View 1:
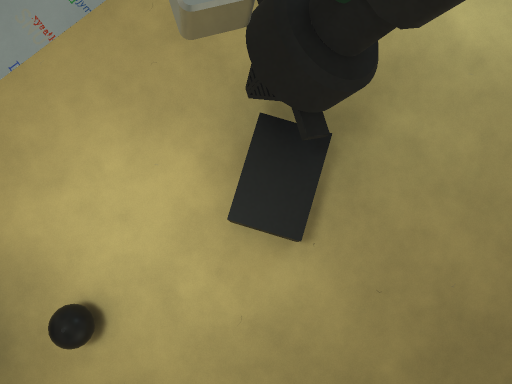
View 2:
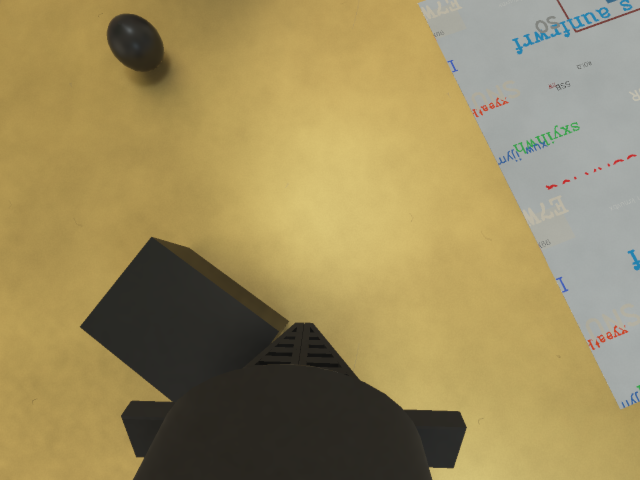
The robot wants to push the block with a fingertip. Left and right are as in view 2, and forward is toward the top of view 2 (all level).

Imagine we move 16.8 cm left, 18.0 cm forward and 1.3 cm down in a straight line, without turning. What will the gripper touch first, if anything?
Nothing
